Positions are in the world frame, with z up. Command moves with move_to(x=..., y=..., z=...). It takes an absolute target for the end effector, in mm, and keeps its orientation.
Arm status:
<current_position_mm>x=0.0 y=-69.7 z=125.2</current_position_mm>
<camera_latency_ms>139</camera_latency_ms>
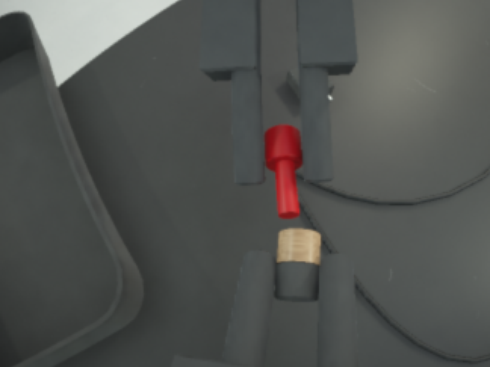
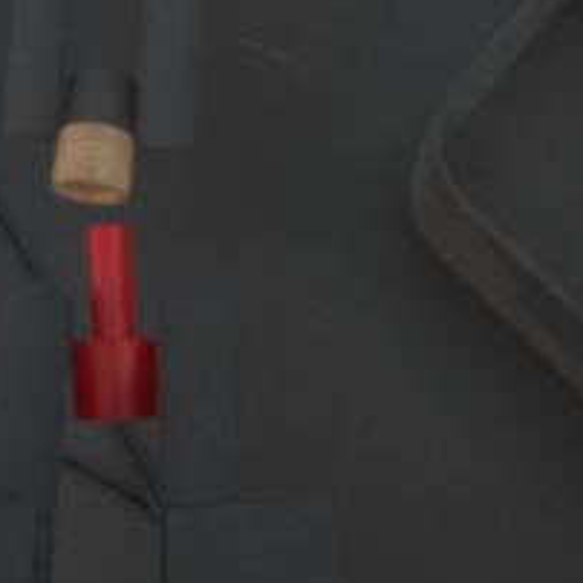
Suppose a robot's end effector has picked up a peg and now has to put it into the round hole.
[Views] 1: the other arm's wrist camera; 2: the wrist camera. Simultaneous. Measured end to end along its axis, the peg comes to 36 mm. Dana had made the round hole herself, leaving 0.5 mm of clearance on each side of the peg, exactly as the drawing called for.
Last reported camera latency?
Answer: 139 ms
